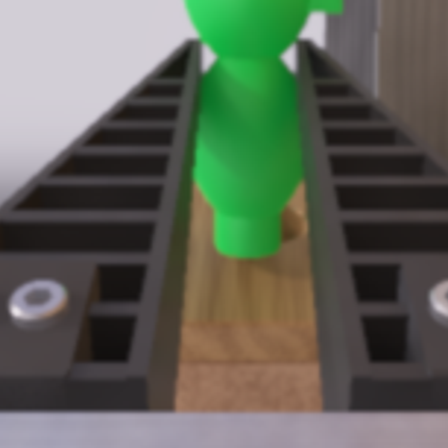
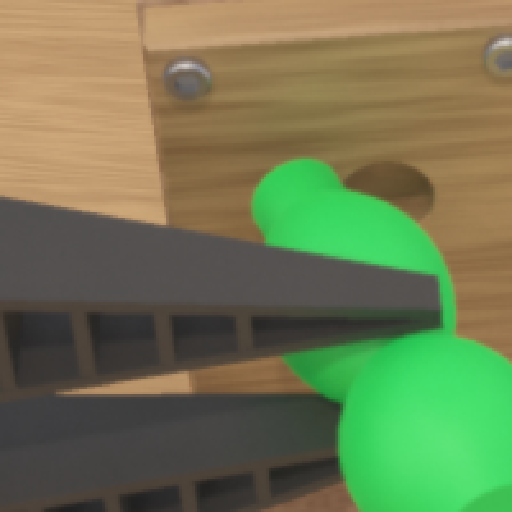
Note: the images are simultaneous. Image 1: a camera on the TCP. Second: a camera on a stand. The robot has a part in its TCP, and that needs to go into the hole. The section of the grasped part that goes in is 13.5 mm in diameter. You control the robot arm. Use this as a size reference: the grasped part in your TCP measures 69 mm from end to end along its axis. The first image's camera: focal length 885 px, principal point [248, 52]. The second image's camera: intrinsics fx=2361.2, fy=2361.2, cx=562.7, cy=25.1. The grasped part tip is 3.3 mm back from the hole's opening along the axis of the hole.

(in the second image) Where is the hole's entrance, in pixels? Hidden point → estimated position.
[385, 199]

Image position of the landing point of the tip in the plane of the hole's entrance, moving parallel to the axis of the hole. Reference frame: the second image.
[292, 179]

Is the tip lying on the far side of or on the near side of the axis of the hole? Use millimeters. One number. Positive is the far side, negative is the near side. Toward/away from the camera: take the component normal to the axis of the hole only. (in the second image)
-5

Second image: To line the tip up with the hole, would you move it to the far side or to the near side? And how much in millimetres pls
Far side, 5 mm

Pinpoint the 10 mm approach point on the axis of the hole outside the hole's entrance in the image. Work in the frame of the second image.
[389, 245]

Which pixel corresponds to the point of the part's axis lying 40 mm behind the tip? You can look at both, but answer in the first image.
[249, 55]

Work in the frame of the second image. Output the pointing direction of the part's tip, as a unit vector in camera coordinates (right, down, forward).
[-0.45, -0.56, 0.70]

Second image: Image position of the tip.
[293, 194]

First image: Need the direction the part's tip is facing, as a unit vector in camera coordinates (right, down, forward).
[0.00, 1.00, 0.08]

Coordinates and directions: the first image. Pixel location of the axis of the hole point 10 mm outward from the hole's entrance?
[273, 184]

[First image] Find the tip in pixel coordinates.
[248, 247]

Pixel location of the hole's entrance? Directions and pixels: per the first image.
[273, 222]

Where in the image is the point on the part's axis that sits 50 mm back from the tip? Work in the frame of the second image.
[433, 425]

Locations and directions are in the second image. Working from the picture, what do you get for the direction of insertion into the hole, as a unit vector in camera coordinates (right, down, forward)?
[-0.12, -0.61, 0.78]

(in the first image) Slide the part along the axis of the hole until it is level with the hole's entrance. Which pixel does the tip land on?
[248, 260]

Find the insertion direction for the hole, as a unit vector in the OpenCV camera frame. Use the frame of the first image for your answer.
[0.00, 0.91, 0.42]
